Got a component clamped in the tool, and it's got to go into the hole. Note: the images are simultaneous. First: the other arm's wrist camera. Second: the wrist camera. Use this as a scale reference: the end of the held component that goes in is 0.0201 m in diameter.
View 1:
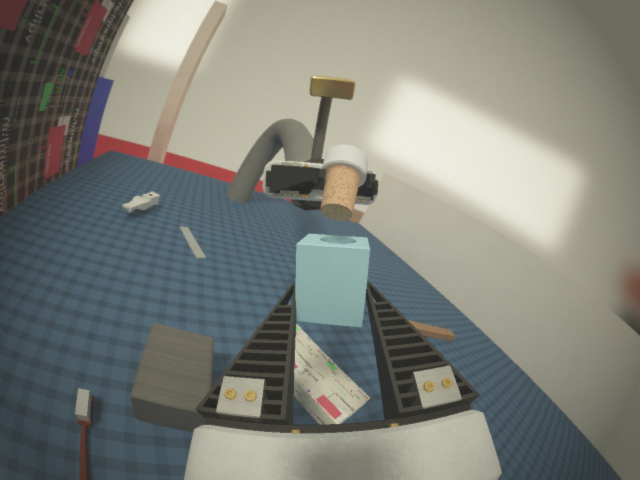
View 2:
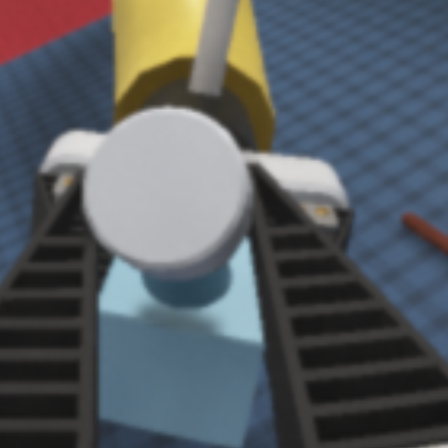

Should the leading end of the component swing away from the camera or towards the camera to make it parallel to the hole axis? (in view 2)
Towards
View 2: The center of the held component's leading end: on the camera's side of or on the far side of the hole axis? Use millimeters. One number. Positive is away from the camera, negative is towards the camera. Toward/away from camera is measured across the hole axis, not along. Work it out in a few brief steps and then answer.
View 2: leading end at (198, 231), hole at (187, 274)
View 1: leading end at (336, 212), hole at (338, 240)
Let g be the gap along the axis, d the offset away from view 2's camera, and s the offset to the right in view 2
s ≈ 1.7 mm
In view 2 it looks 9.3 mm out along the axis: 0.66 g + 0.75 d - 0.01 s = 9.3
In view 1 it looks 15.5 mm out along the axis: 0.98 g - 0.18 d - 0.02 s = 15.5
Solving: g = 15.6 mm, d = -1.3 mm
Final answer: -1.3
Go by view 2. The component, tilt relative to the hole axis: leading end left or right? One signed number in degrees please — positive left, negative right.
-9
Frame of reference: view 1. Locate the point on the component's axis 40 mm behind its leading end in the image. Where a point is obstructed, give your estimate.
(346, 160)
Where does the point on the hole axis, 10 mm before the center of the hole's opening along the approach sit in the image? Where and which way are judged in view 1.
(339, 222)
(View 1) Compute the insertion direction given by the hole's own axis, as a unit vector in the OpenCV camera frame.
[-0.04, 0.98, 0.19]
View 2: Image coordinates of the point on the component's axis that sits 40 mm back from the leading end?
(164, 187)
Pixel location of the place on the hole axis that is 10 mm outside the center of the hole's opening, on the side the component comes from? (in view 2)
(189, 244)
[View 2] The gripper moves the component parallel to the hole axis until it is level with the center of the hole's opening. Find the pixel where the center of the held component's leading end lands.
(194, 279)
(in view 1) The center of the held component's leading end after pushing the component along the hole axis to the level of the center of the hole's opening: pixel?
(335, 239)
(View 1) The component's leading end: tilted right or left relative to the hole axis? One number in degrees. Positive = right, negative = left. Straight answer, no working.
-7
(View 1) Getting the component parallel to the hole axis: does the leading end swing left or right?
Right
